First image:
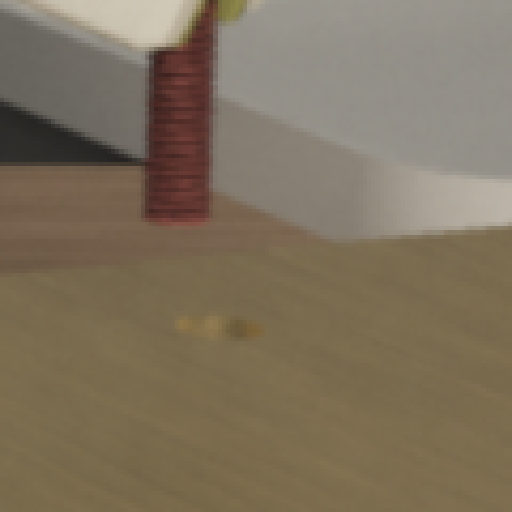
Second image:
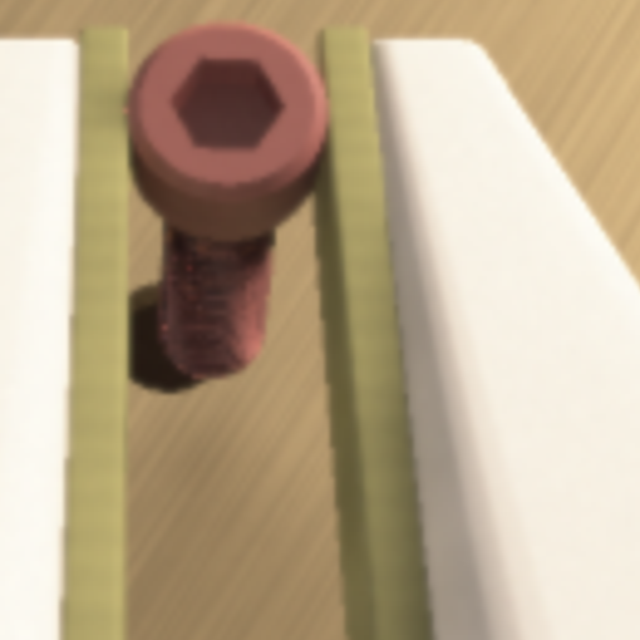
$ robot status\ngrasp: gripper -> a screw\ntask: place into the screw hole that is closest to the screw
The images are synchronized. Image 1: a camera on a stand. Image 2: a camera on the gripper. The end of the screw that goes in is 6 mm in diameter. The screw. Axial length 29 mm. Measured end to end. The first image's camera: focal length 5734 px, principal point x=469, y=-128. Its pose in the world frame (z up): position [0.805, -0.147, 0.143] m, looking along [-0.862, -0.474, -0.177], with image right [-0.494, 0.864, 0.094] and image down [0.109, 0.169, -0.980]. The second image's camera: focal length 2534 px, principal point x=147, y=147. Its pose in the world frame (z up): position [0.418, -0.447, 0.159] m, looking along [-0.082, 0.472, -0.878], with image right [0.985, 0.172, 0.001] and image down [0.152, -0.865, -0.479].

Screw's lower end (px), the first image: x=176, y=219
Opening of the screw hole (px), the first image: x=220, y=327
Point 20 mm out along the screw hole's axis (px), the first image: x=241, y=93
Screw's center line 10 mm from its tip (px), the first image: x=180, y=101
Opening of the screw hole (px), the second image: x=168, y=336
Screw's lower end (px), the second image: x=212, y=332
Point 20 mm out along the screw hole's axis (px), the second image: x=171, y=180
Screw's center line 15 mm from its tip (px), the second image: x=219, y=224
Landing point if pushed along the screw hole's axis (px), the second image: x=208, y=396
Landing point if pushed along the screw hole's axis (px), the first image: x=166, y=325
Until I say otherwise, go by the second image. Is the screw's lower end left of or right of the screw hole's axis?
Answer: Right
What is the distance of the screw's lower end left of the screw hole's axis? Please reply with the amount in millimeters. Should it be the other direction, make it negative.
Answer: -2.5
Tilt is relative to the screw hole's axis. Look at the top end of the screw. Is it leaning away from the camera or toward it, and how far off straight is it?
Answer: Toward the camera, 3 degrees
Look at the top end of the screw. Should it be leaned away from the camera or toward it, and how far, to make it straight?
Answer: Away from the camera, 3 degrees
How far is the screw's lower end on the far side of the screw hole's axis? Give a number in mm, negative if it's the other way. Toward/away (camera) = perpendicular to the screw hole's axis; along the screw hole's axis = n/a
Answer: -3.8
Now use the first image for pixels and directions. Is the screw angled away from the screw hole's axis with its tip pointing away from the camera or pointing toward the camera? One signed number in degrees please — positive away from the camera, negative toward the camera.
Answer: -1
